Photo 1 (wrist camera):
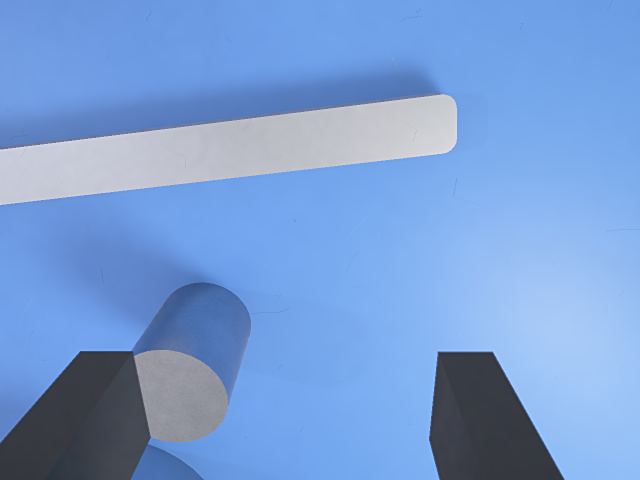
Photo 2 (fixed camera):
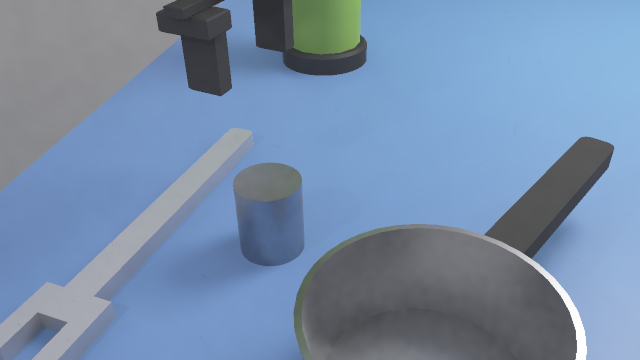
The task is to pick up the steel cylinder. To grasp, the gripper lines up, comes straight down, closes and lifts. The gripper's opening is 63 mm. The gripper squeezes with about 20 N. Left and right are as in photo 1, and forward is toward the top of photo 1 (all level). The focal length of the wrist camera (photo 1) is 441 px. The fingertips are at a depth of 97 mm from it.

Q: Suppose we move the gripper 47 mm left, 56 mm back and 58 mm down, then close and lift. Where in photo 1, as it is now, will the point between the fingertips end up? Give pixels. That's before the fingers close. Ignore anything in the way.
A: (186, 400)

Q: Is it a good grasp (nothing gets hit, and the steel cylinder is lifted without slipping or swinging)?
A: Yes
